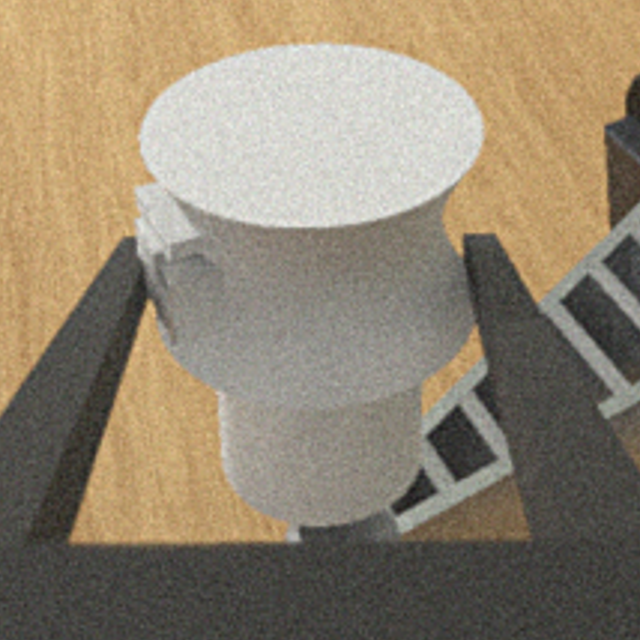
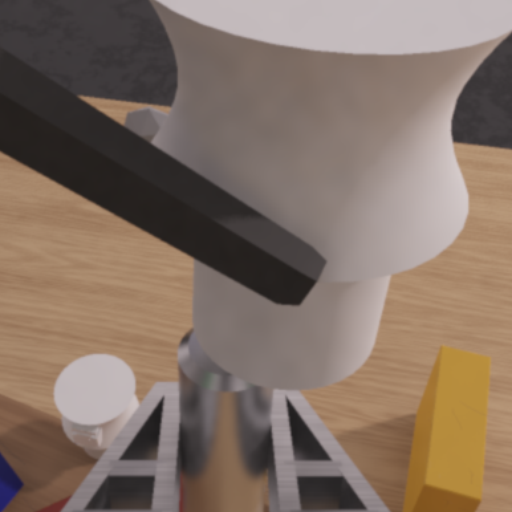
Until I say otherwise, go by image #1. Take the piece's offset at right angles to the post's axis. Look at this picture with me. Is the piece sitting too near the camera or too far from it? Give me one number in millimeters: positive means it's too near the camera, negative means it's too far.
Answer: -7.0 mm

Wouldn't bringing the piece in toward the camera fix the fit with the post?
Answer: Yes

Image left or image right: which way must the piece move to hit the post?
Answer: Image right

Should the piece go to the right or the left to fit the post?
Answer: It should go to the right.

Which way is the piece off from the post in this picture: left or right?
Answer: left
